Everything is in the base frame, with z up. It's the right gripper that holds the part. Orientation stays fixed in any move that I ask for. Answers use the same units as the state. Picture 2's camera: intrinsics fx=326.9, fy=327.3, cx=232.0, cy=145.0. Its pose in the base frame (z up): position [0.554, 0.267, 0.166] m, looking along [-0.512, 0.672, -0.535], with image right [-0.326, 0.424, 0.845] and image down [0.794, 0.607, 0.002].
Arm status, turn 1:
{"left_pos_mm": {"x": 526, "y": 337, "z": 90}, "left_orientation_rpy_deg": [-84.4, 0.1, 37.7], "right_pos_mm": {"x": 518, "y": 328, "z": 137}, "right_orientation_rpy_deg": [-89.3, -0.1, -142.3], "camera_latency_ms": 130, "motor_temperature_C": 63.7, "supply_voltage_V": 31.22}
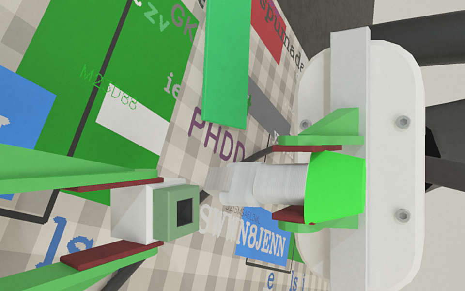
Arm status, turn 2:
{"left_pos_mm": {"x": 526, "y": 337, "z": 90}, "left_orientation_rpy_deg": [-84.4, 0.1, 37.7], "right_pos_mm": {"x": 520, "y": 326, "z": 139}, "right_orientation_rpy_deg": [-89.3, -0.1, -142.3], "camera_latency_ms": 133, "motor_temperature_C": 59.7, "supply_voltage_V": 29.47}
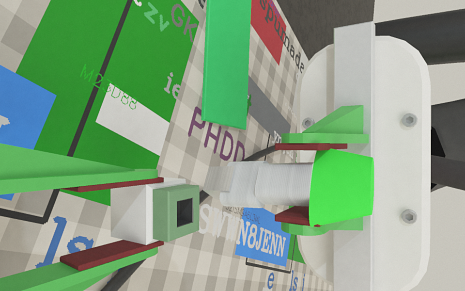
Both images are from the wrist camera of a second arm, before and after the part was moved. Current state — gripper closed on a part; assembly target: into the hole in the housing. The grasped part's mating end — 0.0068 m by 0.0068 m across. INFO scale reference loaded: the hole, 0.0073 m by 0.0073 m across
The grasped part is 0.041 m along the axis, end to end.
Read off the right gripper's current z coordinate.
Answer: 139

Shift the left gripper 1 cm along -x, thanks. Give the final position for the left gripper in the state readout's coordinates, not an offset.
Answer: {"x": 516, "y": 337, "z": 90}
